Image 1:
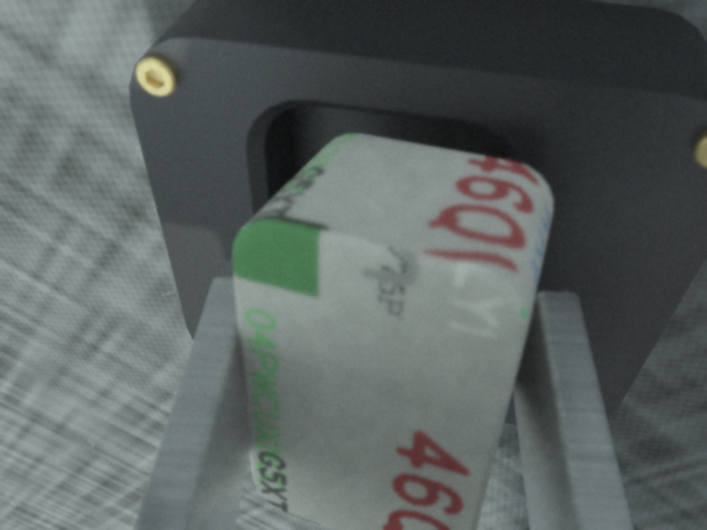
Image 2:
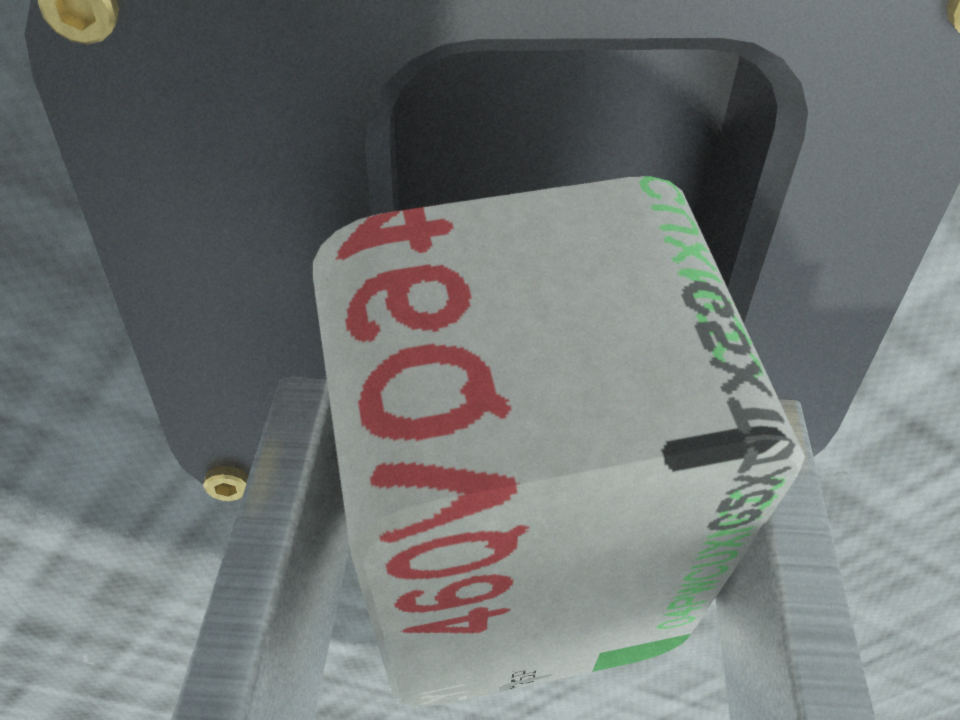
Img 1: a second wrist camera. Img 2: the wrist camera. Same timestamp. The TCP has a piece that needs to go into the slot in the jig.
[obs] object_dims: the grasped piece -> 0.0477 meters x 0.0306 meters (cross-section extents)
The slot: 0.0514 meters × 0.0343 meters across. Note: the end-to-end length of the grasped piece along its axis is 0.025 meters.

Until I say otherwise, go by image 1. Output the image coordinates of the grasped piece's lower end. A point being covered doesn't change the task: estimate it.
(417, 298)

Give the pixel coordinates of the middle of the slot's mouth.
(374, 266)

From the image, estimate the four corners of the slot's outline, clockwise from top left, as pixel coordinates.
(254, 106), (520, 141), (460, 381), (278, 348)

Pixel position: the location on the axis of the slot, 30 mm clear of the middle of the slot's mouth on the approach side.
(330, 433)

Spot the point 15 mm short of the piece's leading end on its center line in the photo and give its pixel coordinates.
(386, 365)

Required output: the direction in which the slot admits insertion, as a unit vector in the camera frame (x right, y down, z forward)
[0.20, -0.69, 0.70]

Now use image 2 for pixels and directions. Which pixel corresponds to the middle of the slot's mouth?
(567, 298)

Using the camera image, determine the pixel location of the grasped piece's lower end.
(497, 364)

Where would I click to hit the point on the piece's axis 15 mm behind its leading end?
(534, 503)

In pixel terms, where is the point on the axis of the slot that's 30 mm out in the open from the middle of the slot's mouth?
(615, 557)

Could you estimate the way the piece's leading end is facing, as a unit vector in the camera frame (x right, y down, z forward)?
[-0.21, -0.81, 0.54]

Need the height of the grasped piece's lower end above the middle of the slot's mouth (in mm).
7.0

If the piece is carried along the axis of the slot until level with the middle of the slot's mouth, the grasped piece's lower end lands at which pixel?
(492, 314)

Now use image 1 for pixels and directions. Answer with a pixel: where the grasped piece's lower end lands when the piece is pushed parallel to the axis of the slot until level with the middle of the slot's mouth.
(423, 264)

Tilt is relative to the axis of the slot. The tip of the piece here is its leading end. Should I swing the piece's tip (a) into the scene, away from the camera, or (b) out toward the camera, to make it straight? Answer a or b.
b

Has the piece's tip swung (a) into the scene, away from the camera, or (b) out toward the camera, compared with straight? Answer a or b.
a

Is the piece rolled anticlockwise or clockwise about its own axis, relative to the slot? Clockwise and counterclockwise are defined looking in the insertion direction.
Anticlockwise

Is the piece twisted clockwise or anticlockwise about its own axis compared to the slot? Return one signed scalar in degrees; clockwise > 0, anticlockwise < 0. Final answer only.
-2

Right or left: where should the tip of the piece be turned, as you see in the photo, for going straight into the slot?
left

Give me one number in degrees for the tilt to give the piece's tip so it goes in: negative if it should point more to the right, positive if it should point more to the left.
+10°

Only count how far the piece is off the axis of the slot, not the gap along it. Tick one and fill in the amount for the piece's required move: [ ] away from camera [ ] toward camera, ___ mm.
Away from camera, 2.6 mm

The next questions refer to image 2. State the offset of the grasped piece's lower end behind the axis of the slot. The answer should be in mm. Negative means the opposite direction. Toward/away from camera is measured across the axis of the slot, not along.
0.8
